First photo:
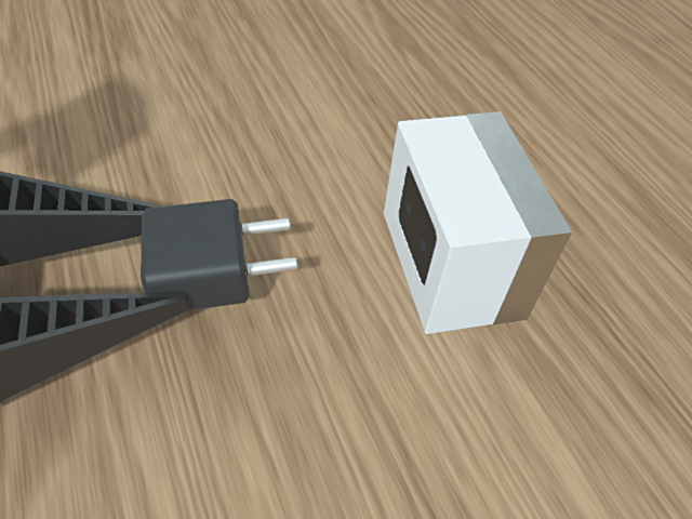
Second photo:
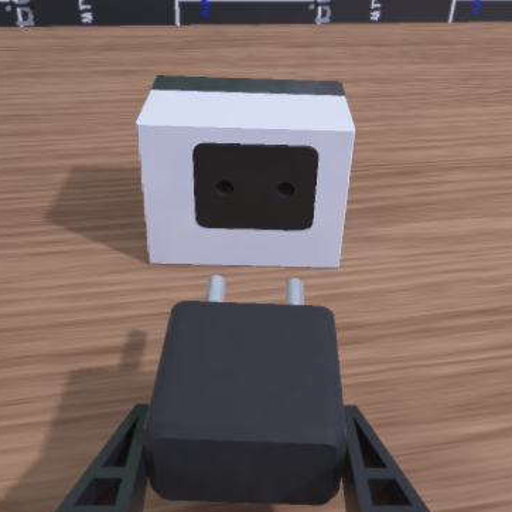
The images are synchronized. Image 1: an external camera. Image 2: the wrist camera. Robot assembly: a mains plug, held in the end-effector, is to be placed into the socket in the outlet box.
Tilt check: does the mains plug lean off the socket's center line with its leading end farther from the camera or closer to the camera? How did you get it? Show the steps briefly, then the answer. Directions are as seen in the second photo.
Leading end at (255, 282)
50 mm back along its center line: (244, 465)
If it were straight, that would be at (251, 459)
The difference has a component of 6.6 px farther from the camera
At about 3.6 px/mm, that's 6.6 / 3.6 = 1.8 mm
Its tail end leans asin(1.8 / 50) = 2° that way, so its leading end points closer to the camera
Final answer: Closer

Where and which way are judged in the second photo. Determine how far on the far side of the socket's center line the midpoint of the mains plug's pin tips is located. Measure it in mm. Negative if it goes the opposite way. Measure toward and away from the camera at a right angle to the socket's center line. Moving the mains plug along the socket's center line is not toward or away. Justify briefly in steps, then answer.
The second photo: leading end at (255, 282), socket at (255, 189)
The first photo: leading end at (293, 243), socket at (415, 225)
Let g be the gap along the axis, d the offset away from the second photo's camera, and s the offset to the right in the second photo
s ≈ 0.9 mm
In the second photo it looks 22.8 mm out along the axis: 0.48 g + 0.88 d = 22.8
In the first photo it looks 44.0 mm out along the axis: 0.95 g + 0.23 d - 0.19 s = 44.0
Solving: g = 46.3 mm, d = 0.6 mm
Final answer: 0.6

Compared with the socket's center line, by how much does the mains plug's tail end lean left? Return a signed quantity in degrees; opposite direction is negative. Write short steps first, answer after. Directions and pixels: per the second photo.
Leading end at (255, 282)
50 mm back along its center line: (244, 465)
If it were straight, that would be at (251, 459)
The difference has a component of 6.6 px left
At about 5.7 px/mm, that's 6.6 / 5.7 = 1.2 mm
Its tail end leans asin(1.2 / 50) = 1° that way, so its leading end points right
Final answer: 1
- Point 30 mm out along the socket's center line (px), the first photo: (337, 234)
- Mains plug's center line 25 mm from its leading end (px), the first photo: (223, 251)
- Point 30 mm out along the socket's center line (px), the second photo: (253, 243)
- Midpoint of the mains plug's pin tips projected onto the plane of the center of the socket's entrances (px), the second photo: (258, 190)
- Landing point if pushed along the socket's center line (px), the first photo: (415, 228)
